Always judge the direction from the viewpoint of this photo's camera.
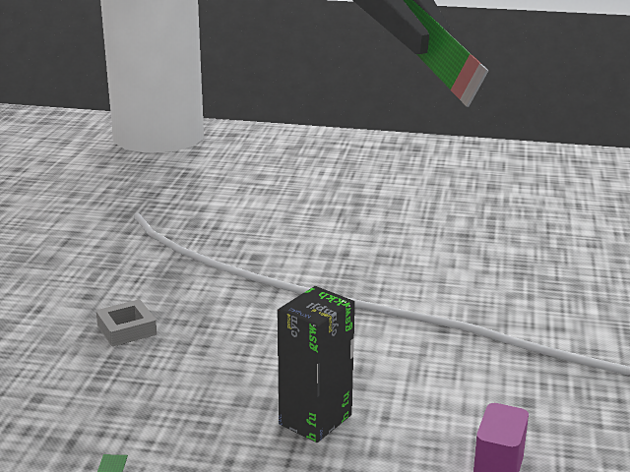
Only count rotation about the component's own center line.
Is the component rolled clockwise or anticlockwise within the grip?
Clockwise
